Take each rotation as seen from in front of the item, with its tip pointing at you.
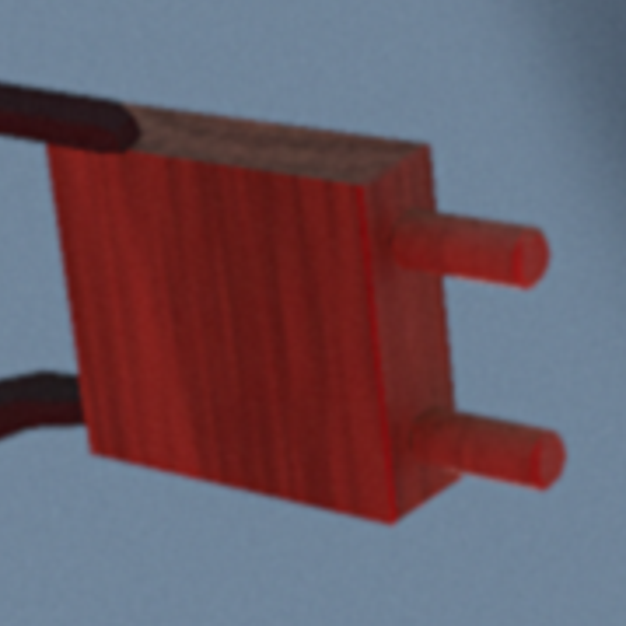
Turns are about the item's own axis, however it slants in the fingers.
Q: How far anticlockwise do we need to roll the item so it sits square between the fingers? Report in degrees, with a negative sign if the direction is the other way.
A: 18.1
